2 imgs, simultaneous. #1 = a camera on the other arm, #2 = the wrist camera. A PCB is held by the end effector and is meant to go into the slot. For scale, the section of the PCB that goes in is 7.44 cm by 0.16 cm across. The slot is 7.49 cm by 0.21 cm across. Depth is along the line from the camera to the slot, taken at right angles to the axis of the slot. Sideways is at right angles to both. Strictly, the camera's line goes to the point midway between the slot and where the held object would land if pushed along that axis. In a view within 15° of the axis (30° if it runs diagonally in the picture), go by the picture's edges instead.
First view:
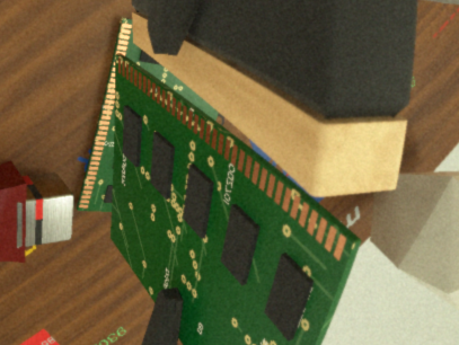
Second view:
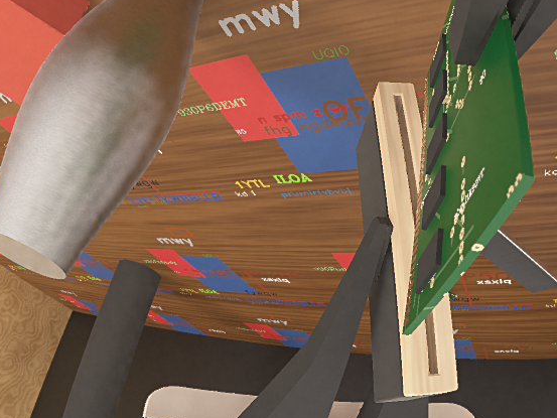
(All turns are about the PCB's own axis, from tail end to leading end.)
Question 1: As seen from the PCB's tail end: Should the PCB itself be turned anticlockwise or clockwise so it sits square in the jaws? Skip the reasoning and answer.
Anticlockwise
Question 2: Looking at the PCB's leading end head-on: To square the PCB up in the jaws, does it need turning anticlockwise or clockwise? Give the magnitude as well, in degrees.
Clockwise, 14.8°
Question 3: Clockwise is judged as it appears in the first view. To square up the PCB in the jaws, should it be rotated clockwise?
Yes
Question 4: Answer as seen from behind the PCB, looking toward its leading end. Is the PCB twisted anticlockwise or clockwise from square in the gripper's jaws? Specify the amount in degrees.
Clockwise, 14.8°
